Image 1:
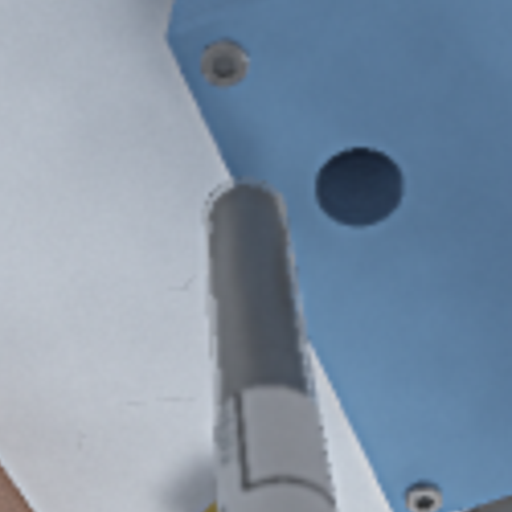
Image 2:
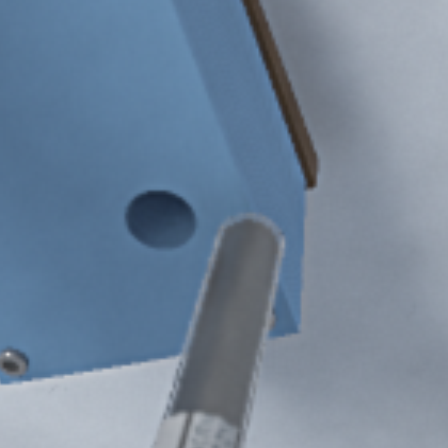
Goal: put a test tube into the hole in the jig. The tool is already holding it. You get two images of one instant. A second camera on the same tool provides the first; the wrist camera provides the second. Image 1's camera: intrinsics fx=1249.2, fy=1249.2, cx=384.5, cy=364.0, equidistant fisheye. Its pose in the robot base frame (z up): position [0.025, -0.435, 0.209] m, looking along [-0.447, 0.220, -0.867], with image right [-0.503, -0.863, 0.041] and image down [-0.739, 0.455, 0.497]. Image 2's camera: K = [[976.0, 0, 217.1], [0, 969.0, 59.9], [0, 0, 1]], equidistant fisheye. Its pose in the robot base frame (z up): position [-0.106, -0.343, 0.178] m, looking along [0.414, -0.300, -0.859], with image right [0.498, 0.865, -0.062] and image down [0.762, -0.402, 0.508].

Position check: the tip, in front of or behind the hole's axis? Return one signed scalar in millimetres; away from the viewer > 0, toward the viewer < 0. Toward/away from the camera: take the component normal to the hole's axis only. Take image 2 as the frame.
-2.7

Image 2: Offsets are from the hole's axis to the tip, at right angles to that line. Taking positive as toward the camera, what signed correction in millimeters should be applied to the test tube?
-2.7 mm

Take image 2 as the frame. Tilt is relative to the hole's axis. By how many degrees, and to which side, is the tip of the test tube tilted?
4° to the right

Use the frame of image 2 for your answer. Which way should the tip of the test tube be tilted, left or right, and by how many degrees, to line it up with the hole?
Left, 4 degrees
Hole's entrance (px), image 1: (359, 188)
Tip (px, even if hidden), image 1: (244, 210)
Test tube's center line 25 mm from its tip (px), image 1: (256, 320)
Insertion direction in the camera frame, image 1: [-0.08, -0.58, 0.81]
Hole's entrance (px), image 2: (160, 220)
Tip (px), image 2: (251, 238)
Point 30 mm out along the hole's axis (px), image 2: (127, 342)
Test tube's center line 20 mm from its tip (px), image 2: (231, 319)
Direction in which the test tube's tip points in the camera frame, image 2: [0.16, -0.41, 0.90]
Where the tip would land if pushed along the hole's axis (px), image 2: (253, 224)
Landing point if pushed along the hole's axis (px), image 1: (245, 195)

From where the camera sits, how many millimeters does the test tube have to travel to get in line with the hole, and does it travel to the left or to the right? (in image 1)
14.7 mm, to the right
